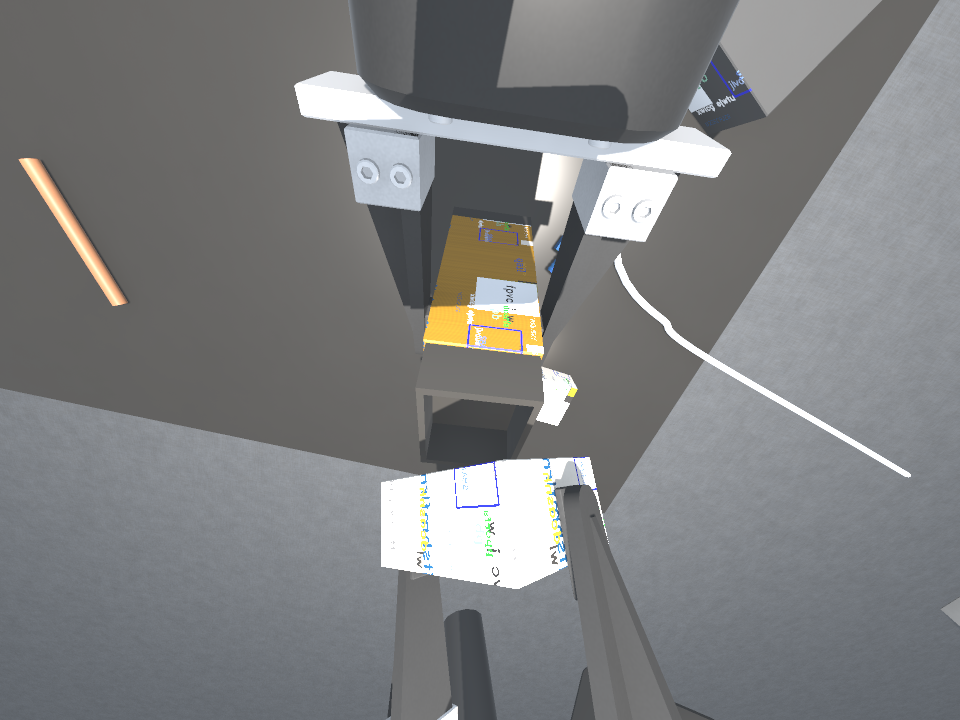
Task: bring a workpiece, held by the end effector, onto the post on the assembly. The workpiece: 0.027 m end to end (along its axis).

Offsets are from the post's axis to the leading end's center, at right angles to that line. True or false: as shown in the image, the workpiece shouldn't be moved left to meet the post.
False
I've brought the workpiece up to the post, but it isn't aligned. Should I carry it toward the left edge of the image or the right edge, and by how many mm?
The left edge, 4 mm
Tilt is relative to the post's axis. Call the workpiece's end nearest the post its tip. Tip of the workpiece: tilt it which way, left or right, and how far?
10° to the right
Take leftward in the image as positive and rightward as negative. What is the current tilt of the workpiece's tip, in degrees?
10°
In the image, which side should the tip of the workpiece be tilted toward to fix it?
Right
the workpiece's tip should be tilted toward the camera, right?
no
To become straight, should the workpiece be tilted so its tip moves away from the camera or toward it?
It should be tilted so its tip moves away from the camera.
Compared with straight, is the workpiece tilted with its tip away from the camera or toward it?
It's tilted with its tip toward the camera.
